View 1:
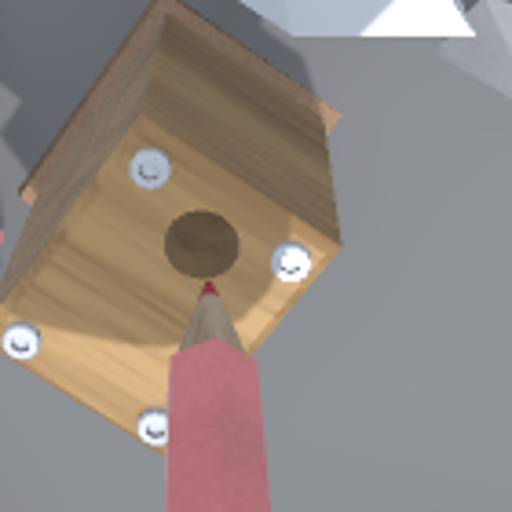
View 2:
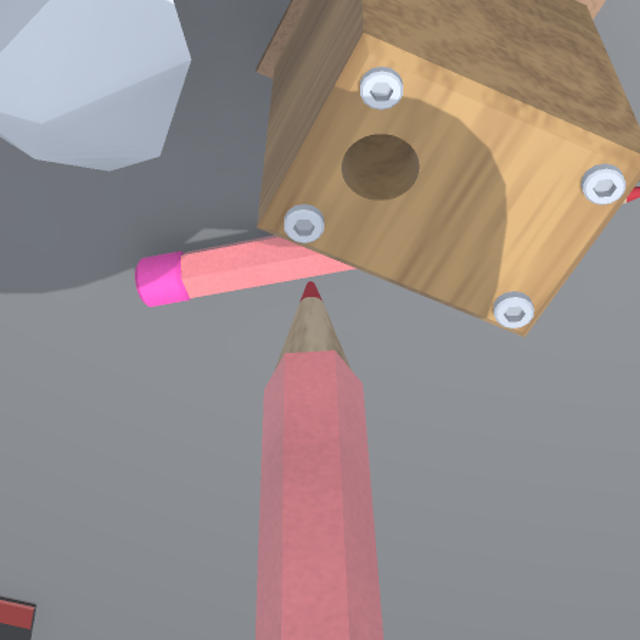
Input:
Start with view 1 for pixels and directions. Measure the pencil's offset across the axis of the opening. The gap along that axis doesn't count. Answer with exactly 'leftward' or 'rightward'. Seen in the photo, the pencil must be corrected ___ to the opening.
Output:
leftward

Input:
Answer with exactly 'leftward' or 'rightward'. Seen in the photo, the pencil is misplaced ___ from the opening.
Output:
rightward

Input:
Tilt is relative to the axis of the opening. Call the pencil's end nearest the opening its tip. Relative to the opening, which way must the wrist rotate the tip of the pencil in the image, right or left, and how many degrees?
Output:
Right, 3 degrees

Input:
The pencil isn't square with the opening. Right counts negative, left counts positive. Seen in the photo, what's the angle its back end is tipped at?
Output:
-3°

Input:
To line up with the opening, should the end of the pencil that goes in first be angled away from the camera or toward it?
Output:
away

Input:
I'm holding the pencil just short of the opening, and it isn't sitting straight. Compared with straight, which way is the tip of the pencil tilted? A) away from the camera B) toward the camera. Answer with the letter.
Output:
B

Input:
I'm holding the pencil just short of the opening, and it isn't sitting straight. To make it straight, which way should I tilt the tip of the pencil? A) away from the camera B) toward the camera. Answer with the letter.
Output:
A

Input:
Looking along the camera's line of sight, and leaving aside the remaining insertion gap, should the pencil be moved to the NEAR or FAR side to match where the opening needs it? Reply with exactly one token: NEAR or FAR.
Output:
FAR
